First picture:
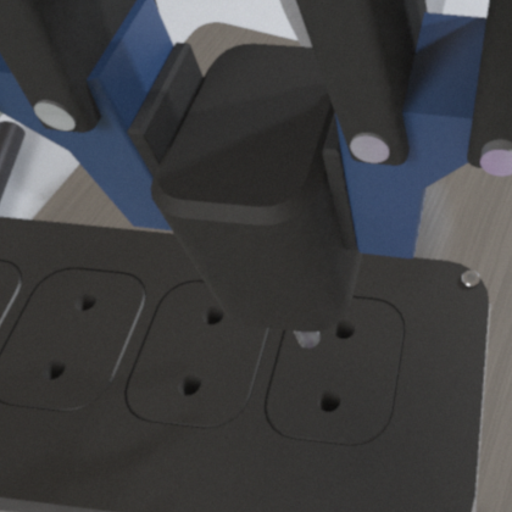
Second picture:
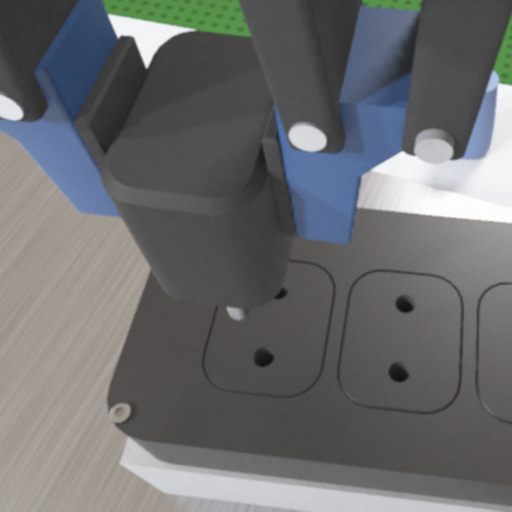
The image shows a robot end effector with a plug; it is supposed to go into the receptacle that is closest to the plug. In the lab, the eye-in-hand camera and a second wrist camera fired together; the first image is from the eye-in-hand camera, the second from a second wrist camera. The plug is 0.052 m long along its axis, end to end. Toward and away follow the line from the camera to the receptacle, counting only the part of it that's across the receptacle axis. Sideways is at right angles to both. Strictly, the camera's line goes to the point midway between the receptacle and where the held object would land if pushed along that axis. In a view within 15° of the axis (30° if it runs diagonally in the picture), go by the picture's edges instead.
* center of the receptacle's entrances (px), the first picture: (337, 363)
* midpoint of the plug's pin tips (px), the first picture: (320, 298)
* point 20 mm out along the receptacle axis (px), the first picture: (325, 329)
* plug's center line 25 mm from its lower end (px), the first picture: (295, 228)
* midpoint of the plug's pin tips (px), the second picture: (250, 271)
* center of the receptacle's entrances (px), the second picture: (271, 322)
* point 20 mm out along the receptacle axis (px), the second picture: (259, 287)
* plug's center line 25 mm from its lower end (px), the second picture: (232, 208)
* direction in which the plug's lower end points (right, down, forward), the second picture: [-0.03, 0.53, 0.85]
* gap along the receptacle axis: 30.8 mm
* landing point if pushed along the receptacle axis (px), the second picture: (269, 329)
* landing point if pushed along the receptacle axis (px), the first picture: (339, 356)

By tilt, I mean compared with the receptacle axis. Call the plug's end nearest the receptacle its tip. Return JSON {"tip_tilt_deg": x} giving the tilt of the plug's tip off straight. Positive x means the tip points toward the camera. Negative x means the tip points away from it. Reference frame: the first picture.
{"tip_tilt_deg": 2}

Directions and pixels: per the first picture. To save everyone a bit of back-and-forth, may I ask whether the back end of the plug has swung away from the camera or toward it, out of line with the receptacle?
Away

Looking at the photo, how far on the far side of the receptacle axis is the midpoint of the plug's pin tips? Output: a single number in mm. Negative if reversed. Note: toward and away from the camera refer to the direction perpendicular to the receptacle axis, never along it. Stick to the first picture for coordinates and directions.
+1.7

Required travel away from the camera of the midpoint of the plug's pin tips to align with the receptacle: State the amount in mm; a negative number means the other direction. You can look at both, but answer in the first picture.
-1.7

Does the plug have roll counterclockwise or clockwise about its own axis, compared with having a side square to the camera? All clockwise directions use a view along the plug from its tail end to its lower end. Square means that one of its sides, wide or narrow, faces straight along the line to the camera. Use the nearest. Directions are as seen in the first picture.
clockwise

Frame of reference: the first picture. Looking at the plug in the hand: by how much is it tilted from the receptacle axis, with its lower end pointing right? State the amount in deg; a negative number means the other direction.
+1

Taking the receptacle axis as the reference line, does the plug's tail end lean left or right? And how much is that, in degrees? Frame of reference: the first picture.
1° left

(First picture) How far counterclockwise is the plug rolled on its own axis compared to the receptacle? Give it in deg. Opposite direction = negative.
-1

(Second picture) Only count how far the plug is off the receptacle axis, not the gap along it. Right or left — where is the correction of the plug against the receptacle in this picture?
Right

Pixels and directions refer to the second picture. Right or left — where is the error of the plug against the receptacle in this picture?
Left
